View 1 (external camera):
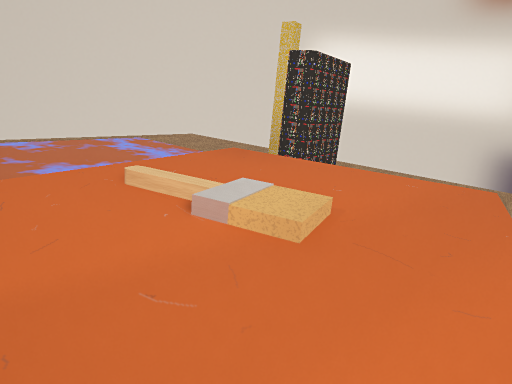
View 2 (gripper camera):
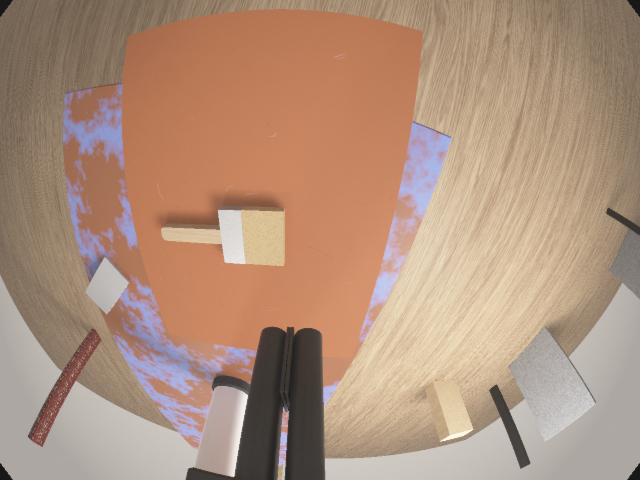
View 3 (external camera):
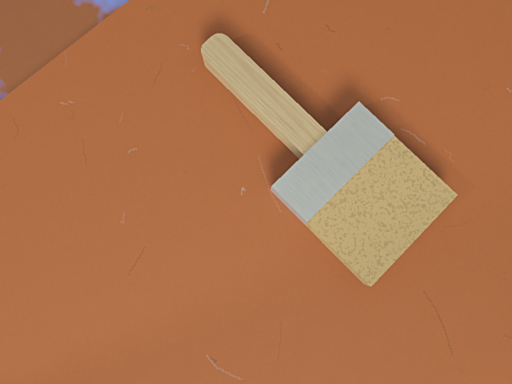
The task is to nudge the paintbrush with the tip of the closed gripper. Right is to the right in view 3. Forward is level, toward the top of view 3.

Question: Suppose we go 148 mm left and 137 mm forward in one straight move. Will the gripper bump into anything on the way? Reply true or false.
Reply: false
